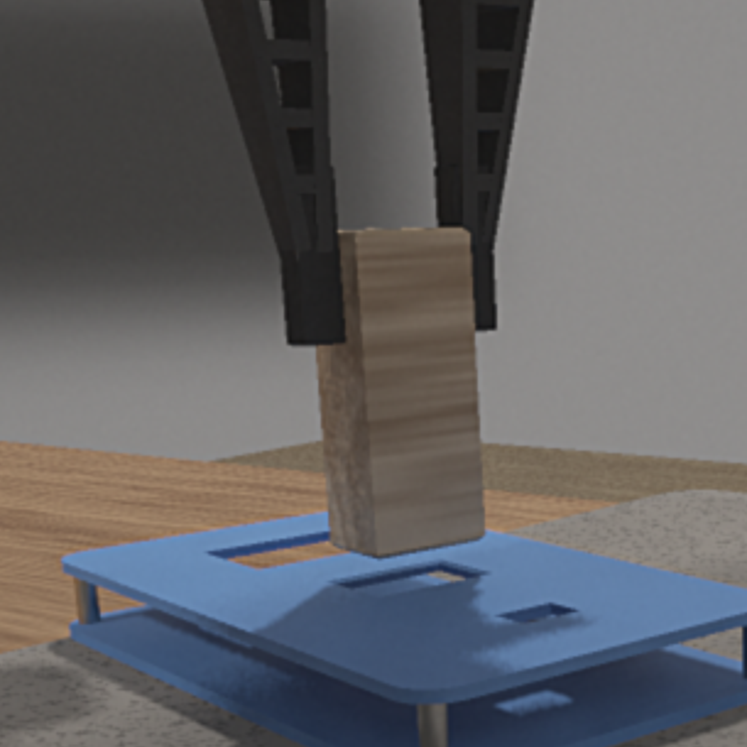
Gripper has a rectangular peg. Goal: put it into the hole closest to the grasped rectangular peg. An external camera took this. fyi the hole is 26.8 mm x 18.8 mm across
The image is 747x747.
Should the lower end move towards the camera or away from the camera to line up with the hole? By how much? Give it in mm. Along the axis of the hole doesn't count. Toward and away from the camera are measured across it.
Hard to tell from this view: somewhere between 6.0 mm towards and 4.0 mm away. I'd look again from closer, or from another side.

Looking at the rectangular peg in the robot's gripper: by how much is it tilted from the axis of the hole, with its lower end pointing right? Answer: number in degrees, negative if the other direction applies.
0

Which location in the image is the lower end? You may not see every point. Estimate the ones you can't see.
(408, 544)

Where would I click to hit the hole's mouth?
(410, 577)

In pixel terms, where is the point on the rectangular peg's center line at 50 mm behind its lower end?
(393, 303)

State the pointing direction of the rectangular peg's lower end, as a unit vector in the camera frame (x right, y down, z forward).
[0.02, 0.97, 0.22]

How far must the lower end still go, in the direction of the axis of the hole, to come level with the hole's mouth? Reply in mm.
7.0 mm

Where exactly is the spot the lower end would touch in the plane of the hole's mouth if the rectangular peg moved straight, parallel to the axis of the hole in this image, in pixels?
(410, 577)
